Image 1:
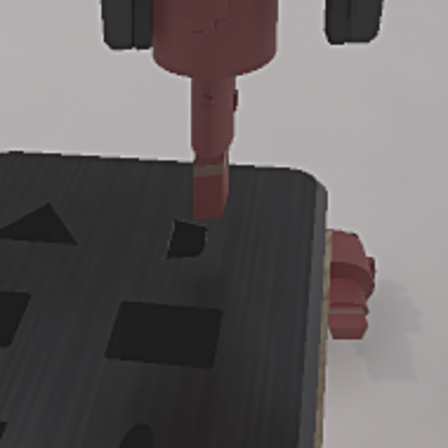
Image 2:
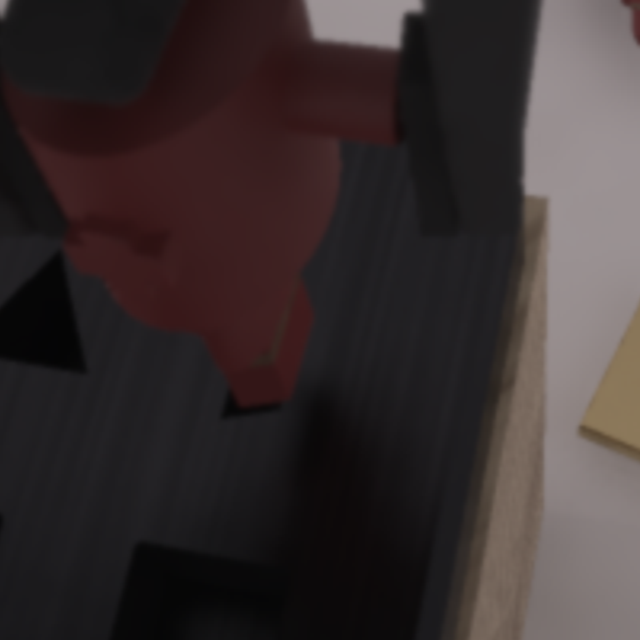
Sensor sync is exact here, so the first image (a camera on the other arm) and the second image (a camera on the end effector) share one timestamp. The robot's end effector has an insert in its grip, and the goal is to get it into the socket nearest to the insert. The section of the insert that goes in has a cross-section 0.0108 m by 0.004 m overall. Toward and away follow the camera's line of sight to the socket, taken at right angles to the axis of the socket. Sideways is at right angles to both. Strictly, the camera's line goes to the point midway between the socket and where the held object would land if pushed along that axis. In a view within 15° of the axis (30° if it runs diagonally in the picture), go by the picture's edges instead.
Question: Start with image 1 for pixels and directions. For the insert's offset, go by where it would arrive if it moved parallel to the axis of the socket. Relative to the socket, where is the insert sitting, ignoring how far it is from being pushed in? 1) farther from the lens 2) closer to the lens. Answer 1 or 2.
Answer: 2
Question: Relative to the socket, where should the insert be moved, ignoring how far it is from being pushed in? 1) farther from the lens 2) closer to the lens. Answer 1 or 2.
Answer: 1
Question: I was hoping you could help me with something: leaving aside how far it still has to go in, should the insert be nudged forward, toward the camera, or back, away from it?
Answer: back
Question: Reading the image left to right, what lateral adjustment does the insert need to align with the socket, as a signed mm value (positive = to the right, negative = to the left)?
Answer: -3 mm
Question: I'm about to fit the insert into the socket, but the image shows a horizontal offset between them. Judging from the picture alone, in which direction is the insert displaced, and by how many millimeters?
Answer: Right, 3 mm.
